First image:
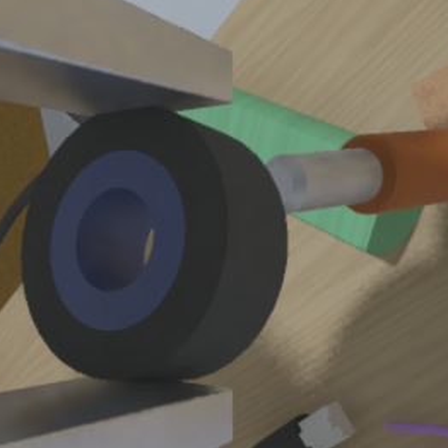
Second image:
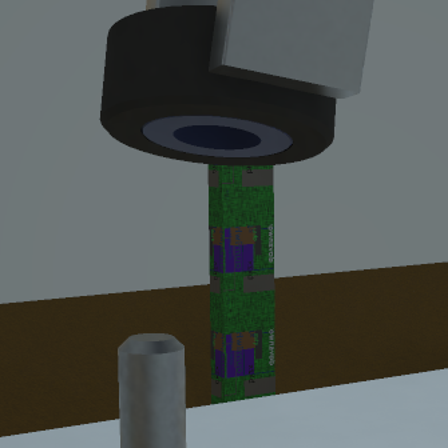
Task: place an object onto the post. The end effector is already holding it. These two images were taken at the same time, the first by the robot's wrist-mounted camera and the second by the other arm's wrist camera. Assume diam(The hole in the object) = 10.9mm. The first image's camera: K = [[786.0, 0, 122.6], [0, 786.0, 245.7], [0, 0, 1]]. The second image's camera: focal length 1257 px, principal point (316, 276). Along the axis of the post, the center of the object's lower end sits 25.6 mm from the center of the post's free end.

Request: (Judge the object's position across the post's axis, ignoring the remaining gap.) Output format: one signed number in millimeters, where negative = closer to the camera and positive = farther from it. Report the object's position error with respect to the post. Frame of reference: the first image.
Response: -7
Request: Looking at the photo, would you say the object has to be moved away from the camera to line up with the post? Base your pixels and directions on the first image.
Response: Yes
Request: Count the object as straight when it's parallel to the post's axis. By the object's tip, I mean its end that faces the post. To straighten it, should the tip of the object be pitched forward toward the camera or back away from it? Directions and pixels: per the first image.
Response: The tip should be pitched forward toward the camera.
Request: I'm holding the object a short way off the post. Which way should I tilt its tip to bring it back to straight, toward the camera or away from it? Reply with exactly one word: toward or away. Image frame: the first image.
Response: toward
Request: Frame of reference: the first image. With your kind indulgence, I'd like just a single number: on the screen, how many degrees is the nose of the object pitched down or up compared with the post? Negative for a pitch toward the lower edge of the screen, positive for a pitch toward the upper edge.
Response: -14°
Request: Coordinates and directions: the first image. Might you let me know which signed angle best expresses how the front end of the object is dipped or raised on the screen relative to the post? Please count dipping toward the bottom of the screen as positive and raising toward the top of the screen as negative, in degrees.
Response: +14°
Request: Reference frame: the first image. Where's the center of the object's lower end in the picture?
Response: (180, 253)
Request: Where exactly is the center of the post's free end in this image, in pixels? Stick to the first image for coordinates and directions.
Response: (276, 185)
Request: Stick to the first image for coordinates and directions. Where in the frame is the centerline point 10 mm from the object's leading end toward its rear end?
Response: (122, 241)
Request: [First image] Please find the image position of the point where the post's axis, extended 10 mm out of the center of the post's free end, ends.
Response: (226, 191)
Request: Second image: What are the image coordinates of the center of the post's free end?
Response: (151, 337)
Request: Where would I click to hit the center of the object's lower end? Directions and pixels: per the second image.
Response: (217, 137)
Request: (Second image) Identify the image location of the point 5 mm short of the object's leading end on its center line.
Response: (220, 98)
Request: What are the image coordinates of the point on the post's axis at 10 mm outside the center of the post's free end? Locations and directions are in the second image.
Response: (149, 260)
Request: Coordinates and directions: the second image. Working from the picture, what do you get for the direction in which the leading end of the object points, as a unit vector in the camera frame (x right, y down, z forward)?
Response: [-0.06, 0.98, -0.17]
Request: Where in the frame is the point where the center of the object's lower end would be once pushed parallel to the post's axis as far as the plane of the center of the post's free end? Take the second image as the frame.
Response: (219, 341)
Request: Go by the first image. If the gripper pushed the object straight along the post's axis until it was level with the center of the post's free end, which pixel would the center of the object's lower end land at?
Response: (322, 228)
